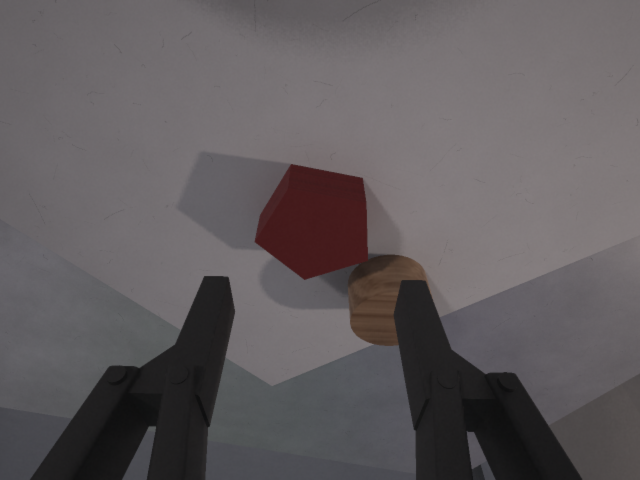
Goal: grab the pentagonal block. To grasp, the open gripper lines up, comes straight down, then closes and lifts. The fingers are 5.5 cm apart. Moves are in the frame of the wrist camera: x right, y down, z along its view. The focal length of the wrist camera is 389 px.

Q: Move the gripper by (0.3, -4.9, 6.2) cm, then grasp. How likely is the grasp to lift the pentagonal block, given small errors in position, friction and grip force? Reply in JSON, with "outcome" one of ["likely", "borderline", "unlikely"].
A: {"outcome": "borderline"}

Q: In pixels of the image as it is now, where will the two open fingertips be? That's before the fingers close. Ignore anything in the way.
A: (266, 177) and (378, 180)

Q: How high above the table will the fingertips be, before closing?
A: 1.0 cm

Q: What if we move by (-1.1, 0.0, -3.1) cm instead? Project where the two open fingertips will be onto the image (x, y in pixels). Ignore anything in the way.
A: (162, 313) and (379, 317)

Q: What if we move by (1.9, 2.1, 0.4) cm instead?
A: (289, 355) and (449, 358)

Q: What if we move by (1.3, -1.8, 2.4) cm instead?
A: (279, 241) and (418, 244)

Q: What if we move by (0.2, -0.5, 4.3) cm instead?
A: (257, 271) and (381, 273)
